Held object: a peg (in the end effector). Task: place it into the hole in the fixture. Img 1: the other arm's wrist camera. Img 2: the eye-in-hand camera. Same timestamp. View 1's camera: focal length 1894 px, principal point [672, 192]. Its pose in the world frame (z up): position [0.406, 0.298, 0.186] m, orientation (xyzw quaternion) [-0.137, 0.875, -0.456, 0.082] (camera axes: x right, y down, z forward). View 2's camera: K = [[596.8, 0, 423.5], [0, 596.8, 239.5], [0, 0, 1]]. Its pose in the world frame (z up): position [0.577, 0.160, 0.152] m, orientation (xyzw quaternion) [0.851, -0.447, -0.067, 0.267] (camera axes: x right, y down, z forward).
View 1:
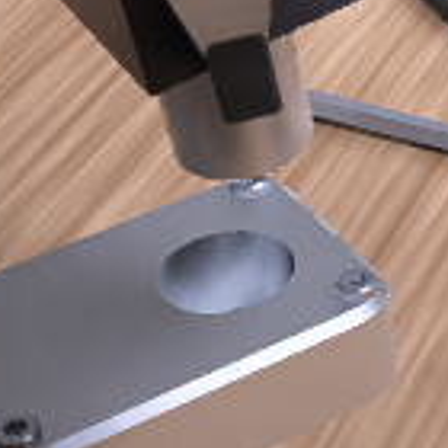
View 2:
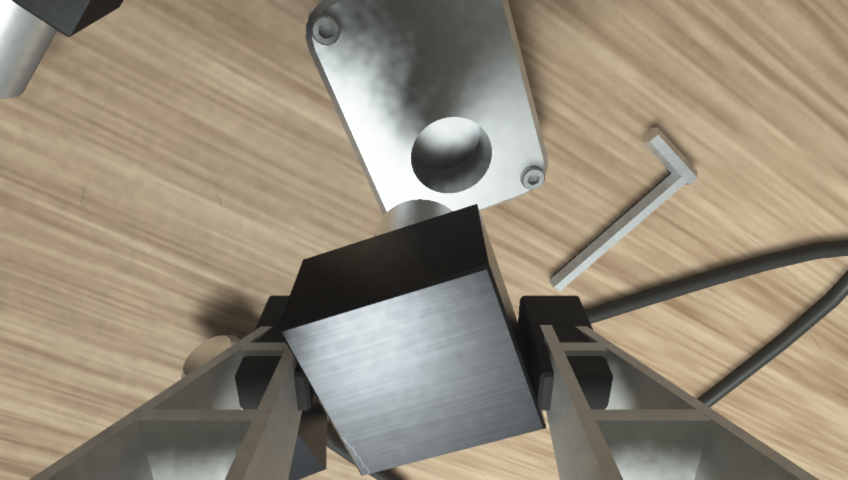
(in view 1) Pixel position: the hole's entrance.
[226, 271]
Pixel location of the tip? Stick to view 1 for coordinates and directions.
[245, 144]
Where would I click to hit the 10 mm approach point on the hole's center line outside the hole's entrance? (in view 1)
[215, 216]
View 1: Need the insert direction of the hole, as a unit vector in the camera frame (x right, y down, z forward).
[0.02, 0.82, 0.57]
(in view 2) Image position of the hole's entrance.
[451, 156]
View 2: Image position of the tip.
[420, 237]
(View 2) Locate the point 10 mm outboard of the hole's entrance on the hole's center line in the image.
[458, 173]
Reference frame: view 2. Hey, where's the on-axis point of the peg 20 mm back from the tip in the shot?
[419, 287]
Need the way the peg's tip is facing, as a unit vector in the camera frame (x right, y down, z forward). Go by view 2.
[0.00, -0.45, 0.89]
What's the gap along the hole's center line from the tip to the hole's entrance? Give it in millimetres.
28.4 mm
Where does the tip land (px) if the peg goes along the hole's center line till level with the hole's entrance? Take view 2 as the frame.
[406, 179]
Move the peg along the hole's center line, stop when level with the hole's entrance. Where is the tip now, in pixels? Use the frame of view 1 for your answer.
[274, 307]
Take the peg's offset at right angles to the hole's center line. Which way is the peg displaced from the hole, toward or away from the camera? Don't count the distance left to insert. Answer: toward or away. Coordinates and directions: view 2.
away
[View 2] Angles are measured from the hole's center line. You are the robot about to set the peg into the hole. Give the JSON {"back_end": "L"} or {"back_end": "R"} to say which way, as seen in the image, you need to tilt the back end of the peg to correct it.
{"back_end": "R"}
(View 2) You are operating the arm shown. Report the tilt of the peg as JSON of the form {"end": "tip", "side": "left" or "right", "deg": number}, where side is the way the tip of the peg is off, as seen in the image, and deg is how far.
{"end": "tip", "side": "right", "deg": 6}
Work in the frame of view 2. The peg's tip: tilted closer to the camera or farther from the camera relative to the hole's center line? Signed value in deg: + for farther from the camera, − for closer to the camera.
6
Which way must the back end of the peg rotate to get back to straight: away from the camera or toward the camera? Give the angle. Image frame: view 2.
Away from the camera, 6°
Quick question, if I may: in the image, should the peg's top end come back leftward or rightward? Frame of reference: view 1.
It should come back 4° rightward.
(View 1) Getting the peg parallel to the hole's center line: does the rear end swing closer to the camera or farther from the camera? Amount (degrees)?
7° farther
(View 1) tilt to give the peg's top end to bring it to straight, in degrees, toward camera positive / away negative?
-7°
